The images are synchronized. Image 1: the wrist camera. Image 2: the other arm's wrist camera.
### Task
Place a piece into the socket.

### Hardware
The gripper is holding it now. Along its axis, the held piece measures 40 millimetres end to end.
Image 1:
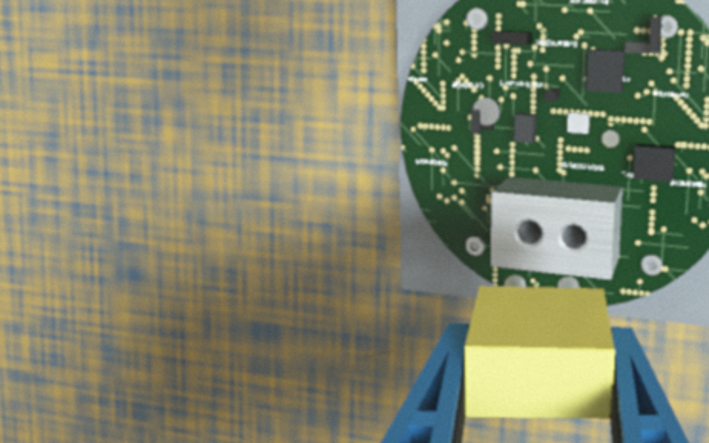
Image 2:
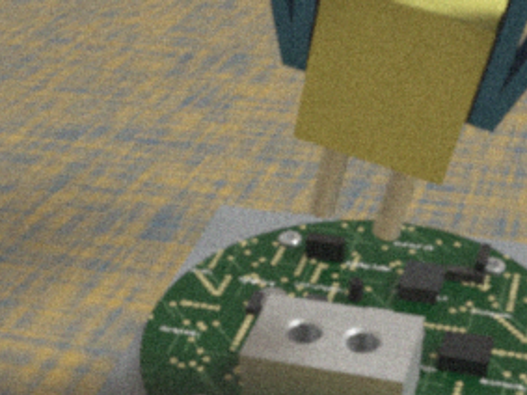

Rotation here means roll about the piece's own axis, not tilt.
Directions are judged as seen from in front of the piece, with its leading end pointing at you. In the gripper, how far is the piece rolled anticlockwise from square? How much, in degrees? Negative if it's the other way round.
0
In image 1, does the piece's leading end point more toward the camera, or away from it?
away
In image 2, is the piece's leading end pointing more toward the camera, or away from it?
away
